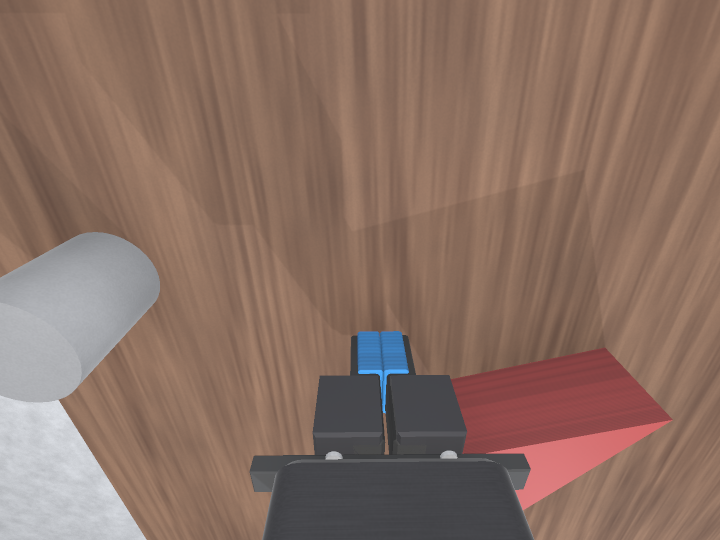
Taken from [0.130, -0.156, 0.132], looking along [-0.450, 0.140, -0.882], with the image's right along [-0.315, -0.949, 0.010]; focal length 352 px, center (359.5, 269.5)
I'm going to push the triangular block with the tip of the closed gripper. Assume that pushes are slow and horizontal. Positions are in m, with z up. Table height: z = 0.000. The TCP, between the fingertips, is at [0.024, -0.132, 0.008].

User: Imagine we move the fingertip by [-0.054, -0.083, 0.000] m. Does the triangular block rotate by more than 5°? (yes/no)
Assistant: yes
